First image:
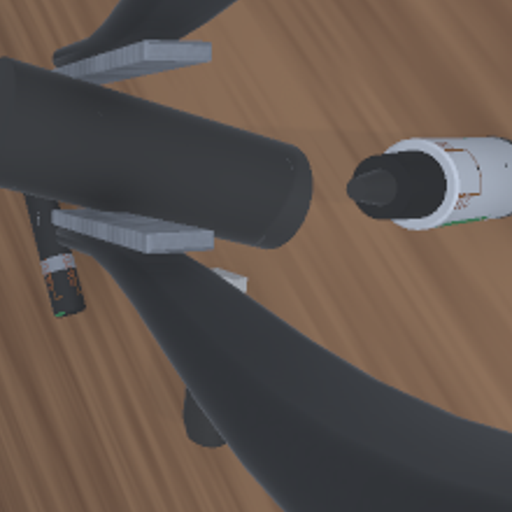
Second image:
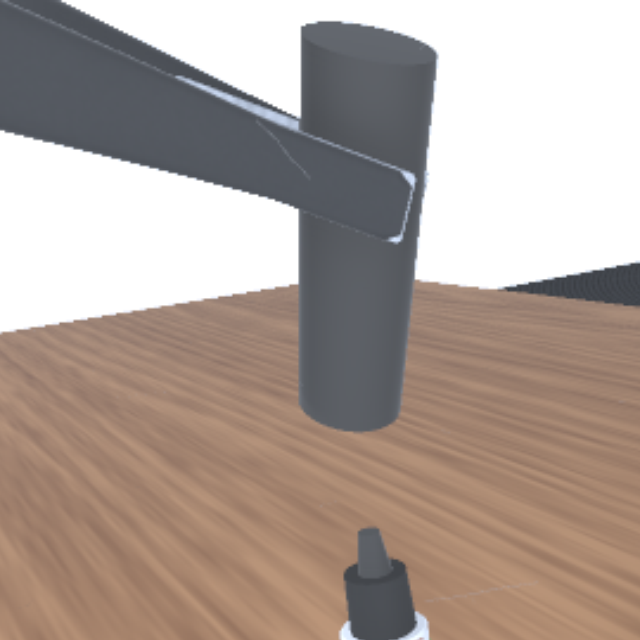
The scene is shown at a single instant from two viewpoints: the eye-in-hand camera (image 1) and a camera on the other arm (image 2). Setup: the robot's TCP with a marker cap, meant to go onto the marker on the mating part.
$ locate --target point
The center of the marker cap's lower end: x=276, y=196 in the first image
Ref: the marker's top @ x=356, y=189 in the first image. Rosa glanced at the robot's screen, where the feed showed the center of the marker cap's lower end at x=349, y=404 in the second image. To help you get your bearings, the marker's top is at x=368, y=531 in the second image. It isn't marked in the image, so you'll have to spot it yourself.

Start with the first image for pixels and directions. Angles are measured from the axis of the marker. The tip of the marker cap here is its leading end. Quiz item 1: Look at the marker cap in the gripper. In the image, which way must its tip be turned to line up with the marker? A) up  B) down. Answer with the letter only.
A

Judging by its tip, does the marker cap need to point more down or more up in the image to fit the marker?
up
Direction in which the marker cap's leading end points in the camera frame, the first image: [0.87, 0.23, 0.44]
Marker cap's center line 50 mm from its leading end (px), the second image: x=368, y=66
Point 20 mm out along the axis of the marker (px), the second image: x=352, y=428
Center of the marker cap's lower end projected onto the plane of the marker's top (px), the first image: x=355, y=189
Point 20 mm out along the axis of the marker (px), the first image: x=292, y=195
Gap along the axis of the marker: 24 mm

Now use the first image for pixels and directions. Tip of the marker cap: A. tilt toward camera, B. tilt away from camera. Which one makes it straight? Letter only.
B
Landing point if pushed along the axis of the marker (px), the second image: x=369, y=531
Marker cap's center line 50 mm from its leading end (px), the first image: x=5, y=123
